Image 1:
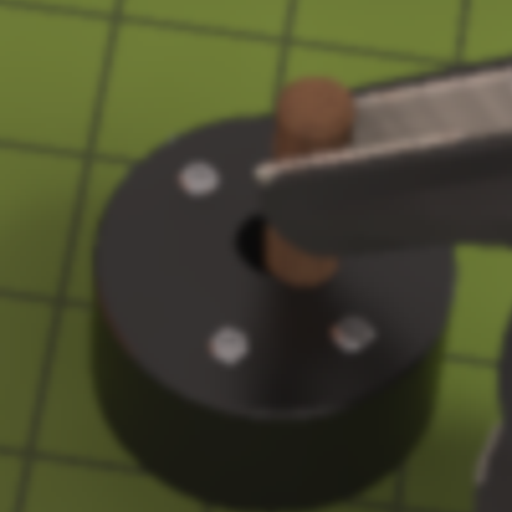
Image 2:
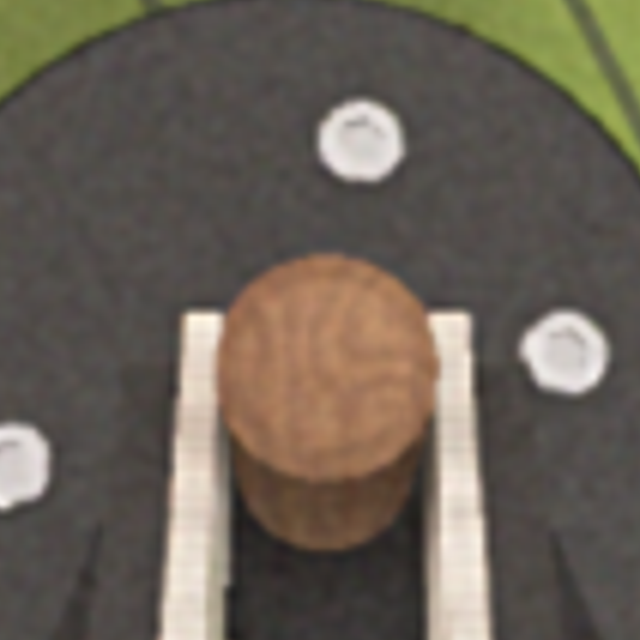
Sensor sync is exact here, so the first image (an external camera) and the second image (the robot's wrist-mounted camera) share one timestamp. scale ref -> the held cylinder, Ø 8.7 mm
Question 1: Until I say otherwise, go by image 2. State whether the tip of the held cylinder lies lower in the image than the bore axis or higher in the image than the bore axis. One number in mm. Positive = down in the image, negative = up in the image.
+4.1

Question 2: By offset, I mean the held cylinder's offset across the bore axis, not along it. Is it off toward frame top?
No

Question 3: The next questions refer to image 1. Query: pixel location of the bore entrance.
[273, 242]

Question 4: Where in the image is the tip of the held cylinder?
[302, 258]

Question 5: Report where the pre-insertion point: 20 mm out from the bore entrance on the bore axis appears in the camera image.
[282, 145]

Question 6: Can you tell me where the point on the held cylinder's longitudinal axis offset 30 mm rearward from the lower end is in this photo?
[316, 109]

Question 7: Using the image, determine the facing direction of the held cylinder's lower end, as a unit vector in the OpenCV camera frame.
[-0.01, 0.58, 0.81]

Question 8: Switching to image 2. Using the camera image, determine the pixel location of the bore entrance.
[324, 381]

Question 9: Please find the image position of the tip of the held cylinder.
[325, 463]

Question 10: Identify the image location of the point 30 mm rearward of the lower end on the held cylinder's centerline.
[326, 369]

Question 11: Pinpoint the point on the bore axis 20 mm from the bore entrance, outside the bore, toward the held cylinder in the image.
[324, 313]

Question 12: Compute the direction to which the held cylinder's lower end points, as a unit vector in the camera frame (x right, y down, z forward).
[0.00, 0.14, 0.99]

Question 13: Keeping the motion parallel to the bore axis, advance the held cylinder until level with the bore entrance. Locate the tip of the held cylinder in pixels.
[325, 463]

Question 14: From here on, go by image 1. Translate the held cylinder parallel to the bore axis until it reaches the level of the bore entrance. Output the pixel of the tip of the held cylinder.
[302, 259]
